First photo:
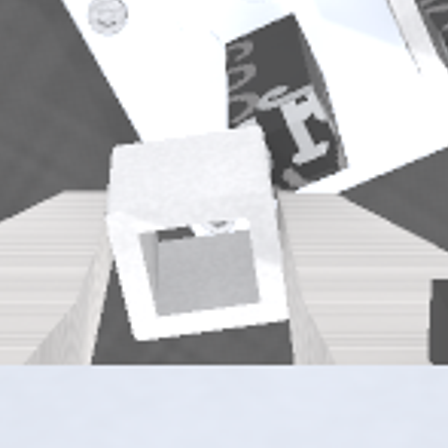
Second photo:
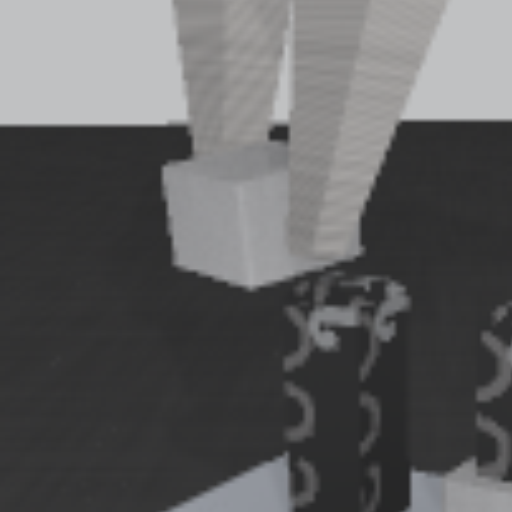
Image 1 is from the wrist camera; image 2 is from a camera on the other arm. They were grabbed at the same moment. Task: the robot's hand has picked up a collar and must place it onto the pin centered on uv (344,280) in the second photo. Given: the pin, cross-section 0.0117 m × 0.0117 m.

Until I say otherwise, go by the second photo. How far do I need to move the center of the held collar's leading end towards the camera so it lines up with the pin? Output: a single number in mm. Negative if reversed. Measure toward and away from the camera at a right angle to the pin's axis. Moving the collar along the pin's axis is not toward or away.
+7.9
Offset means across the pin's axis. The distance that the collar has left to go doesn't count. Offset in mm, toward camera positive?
-7.9 mm
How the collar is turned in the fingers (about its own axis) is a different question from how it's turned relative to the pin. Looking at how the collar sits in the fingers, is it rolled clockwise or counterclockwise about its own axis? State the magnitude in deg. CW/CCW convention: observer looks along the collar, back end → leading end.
8° counterclockwise
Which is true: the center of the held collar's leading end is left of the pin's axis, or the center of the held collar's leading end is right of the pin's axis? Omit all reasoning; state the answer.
left
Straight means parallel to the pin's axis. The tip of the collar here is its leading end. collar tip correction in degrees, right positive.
-4
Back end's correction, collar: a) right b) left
a
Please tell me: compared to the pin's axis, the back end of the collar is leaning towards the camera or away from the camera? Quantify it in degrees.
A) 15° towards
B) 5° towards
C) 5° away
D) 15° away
B
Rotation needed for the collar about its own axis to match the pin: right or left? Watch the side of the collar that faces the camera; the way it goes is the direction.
right
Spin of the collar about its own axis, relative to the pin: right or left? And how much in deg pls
17° left
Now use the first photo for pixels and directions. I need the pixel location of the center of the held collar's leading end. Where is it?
x=197, y=196
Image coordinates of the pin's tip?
x=290, y=155
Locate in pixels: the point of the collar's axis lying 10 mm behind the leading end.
x=199, y=247
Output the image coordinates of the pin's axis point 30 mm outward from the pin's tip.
x=313, y=300
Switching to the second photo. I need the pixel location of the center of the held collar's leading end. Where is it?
x=268, y=260
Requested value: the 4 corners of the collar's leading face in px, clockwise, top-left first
x=173, y=266, x=283, y=234, x=364, y=255, x=251, y=290
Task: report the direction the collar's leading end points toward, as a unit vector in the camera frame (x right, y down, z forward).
[0.08, 0.93, 0.36]
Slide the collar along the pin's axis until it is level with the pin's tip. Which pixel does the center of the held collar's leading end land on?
x=269, y=270
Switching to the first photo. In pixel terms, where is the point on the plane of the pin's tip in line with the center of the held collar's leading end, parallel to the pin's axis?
x=198, y=191
